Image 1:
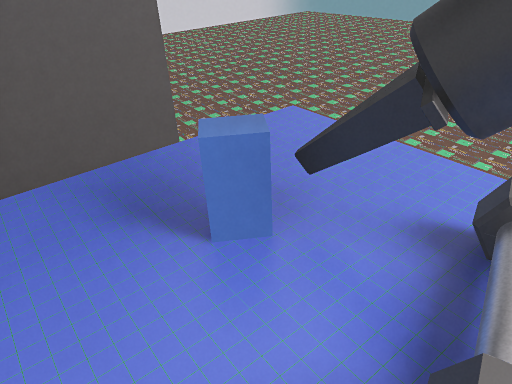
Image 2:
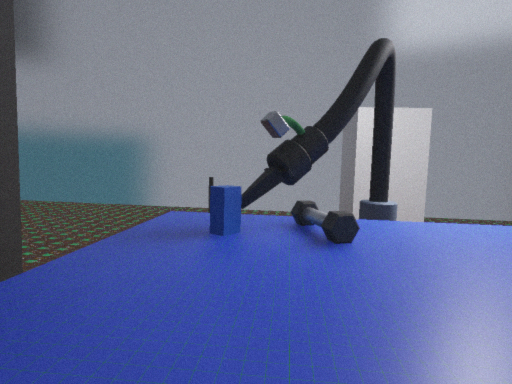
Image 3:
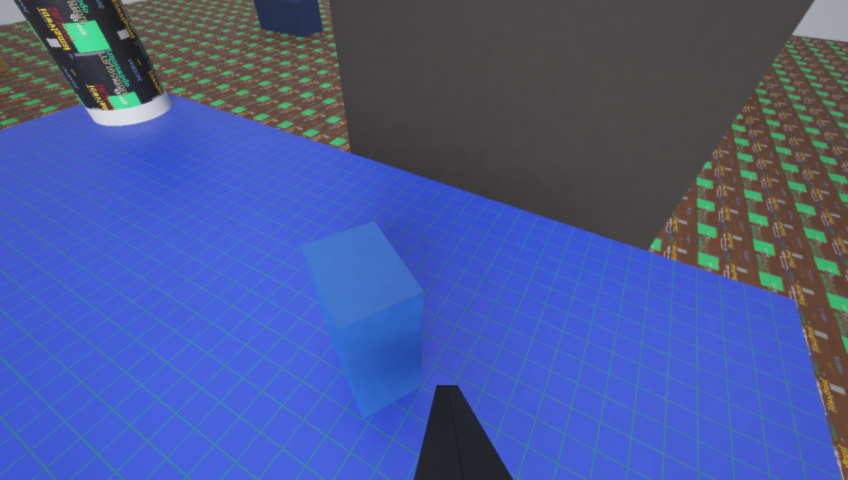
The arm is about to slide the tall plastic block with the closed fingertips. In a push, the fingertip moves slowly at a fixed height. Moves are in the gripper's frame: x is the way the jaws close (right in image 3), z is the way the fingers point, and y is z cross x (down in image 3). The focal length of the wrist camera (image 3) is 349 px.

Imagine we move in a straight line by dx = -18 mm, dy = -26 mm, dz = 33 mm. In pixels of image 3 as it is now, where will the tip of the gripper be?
(400, 304)

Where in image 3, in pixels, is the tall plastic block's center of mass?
(368, 325)

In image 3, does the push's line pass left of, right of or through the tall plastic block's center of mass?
Right of it

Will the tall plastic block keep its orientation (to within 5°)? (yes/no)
no

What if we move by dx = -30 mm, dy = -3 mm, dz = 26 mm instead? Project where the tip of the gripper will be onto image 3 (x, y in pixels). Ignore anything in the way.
(368, 364)

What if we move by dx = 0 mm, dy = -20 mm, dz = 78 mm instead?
(436, 292)

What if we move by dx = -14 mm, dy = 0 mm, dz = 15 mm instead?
(408, 384)

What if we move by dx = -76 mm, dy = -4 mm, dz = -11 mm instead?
(202, 414)

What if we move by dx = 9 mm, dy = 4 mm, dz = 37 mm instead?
(459, 366)

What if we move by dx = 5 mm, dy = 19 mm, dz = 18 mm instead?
(453, 424)

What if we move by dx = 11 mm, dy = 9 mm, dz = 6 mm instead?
(475, 421)
